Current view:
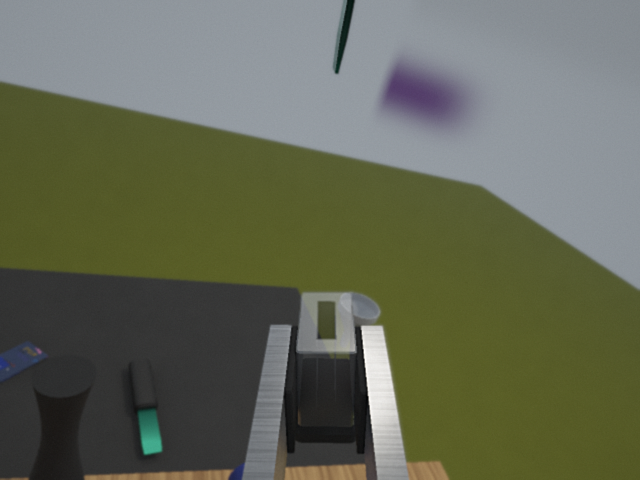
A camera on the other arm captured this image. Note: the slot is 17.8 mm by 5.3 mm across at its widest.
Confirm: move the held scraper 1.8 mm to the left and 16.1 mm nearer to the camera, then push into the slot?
Not yet. Swing the held scraper's rear end 11 degrees to the left, pivoting on its tip. Roll it 2 degrees clockwise, as seen from its rear end. Then make that move, and slide it straight in.
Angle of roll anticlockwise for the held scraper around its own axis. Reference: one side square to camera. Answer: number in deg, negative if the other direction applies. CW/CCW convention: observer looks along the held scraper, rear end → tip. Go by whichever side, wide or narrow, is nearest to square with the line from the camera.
+4
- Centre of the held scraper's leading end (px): (335, 71)
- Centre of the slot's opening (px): (326, 319)
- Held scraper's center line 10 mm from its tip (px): (343, 27)
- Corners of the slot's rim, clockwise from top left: (317, 301), (335, 301), (336, 339), (316, 339)
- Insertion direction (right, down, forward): [0.00, 0.90, 0.44]
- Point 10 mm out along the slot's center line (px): (326, 289)
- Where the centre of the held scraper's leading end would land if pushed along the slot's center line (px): (332, 288)
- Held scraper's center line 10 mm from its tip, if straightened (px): (335, 26)
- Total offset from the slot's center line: 16.2 mm
